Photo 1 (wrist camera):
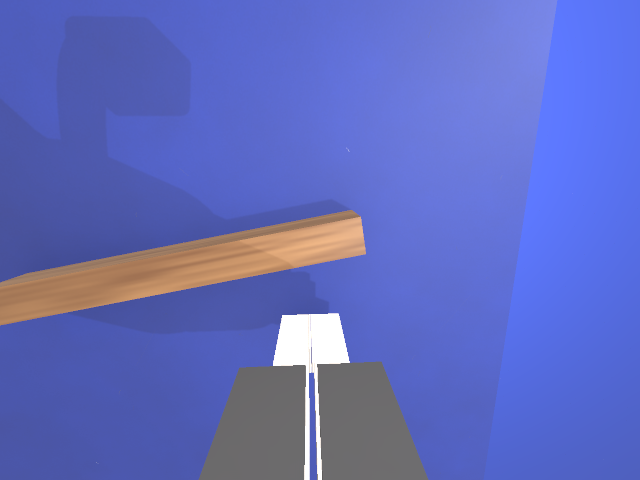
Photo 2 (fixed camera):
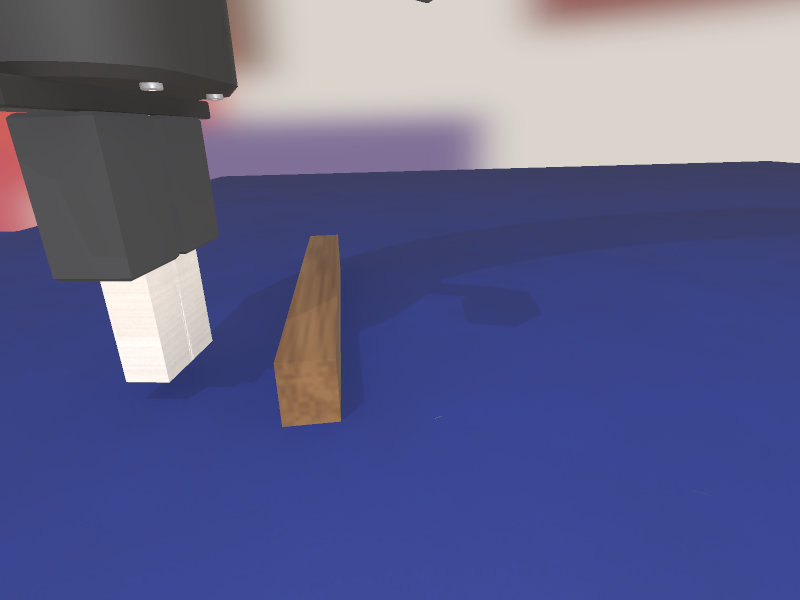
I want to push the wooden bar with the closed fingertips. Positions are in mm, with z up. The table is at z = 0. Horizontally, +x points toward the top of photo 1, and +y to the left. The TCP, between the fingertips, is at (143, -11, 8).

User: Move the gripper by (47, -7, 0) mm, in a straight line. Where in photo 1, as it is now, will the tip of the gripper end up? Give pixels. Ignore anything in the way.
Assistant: (323, 240)

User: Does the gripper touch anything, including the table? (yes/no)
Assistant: yes

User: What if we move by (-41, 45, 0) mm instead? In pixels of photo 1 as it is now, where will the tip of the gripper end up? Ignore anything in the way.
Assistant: (232, 389)

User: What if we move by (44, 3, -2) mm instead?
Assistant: (303, 243)
